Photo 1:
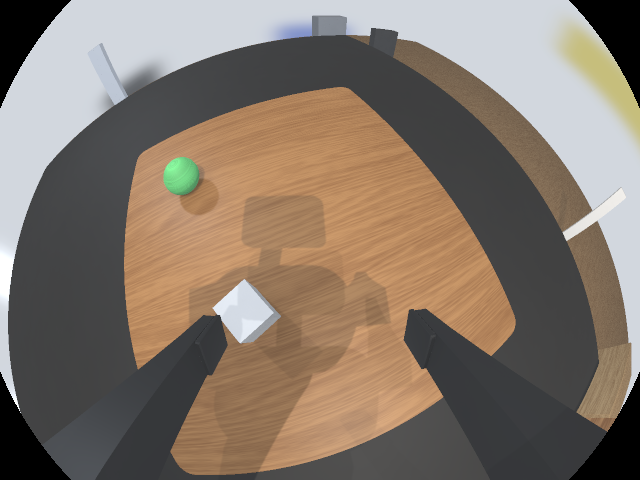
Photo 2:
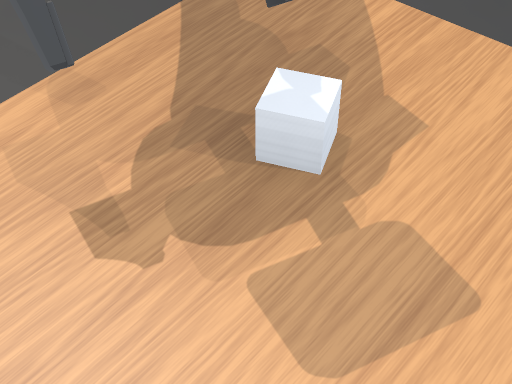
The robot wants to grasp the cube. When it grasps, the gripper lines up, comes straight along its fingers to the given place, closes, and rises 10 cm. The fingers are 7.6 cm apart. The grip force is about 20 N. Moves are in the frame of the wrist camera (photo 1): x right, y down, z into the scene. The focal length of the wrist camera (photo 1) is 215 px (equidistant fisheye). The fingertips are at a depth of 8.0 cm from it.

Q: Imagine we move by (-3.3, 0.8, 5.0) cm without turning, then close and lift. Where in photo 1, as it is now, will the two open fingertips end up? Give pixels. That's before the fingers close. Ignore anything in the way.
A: (212, 307) and (324, 309)

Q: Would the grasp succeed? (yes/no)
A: yes
